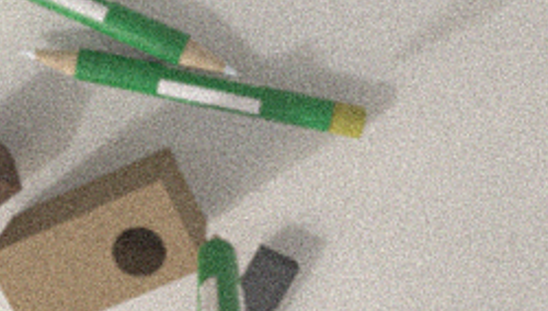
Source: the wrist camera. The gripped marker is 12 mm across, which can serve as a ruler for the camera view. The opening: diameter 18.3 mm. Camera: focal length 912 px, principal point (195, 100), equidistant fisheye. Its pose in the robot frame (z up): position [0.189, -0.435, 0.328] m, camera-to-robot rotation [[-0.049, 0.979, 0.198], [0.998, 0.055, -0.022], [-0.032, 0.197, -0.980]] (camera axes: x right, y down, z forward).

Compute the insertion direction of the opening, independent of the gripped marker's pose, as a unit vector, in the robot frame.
[0.00, 0.00, -1.00]

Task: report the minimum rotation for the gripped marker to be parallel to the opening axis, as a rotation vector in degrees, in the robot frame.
[2, 1, 0]

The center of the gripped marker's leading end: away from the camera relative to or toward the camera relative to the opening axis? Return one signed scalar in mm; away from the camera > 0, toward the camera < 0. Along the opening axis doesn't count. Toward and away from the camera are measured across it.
-13.0

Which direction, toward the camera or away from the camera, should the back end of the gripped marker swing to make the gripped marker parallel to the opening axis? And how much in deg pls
Away, 1°

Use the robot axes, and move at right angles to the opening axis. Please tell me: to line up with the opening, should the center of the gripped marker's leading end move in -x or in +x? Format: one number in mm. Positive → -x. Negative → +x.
-10.7

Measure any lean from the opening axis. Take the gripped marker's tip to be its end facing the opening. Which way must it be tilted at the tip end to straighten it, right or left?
right

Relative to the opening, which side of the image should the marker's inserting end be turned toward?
Right

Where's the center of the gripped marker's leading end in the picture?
(215, 233)

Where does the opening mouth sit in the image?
(139, 252)

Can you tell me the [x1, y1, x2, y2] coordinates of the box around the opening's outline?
[111, 226, 166, 277]

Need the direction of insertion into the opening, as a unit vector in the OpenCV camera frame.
[0.03, -0.20, 0.98]

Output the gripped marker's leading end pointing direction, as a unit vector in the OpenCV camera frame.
[0.00, -0.19, 0.98]

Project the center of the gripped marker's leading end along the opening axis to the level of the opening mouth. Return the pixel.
(215, 226)

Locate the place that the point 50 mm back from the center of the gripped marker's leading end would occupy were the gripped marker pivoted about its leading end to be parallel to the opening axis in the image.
(213, 296)

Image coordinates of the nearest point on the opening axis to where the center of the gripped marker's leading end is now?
(137, 260)
